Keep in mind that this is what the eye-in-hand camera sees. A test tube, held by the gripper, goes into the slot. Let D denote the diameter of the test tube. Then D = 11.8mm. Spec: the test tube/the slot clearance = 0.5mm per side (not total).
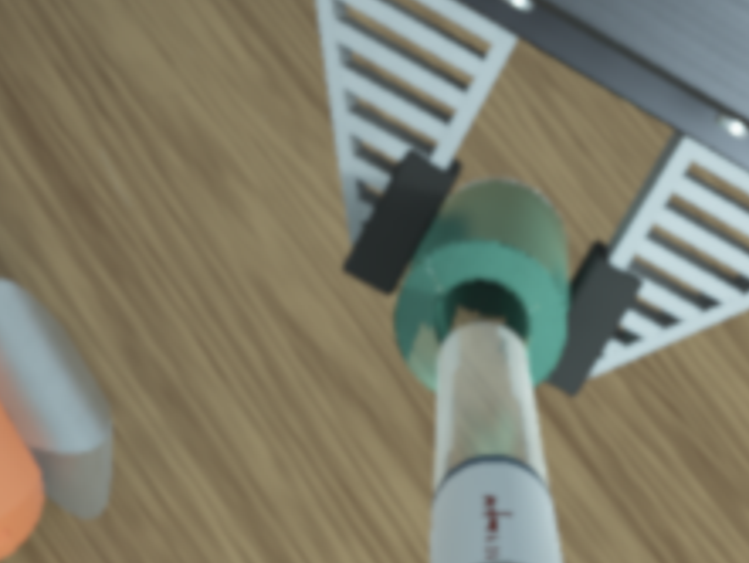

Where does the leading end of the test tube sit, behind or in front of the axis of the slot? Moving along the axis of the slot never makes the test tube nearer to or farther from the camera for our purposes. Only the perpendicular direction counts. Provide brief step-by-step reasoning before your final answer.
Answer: Tip at (482, 362), slot at (479, 325)
Gap along the axis ≈ 6.9 mm
Pushed straight in, it lands at (485, 347)
Its miss has a component of 20.3 px away from the viewer
Scale that way ≈ 7.0 px/mm
Offset = 20.3 / 7.0 = 2.9 mm
Answer: behind
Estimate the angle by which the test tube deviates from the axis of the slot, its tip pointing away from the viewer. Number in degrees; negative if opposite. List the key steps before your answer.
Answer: Tip at (482, 362)
50 mm back along its center line: (492, 519)
If it were straight, that would be at (449, 521)
The difference has a component of 9.6 px toward the viewer
At about 9.41 px/mm, that's 9.6 / 9.41 = 1.0 mm
Its back end leans asin(1.0 / 50) = 1° that way, so its tip points away from the viewer
Answer: 1
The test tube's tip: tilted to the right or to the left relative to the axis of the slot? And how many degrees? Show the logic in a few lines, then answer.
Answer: Tip at (482, 362)
50 mm back along its center line: (492, 519)
If it were straight, that would be at (449, 521)
The difference has a component of 41.8 px to the right
At about 10.27 px/mm, that's 41.8 / 10.27 = 4.1 mm
Its back end leans asin(4.1 / 50) = 5° that way, so its tip points to the left
Answer: left, 5°
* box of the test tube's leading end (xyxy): [442, 324, 522, 400]
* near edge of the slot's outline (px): (489, 281)
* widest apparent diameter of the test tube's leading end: 80 px
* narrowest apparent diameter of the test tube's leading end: 76 px
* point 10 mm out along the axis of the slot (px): (474, 347)
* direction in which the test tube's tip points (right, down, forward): [-0.08, -0.30, 0.95]
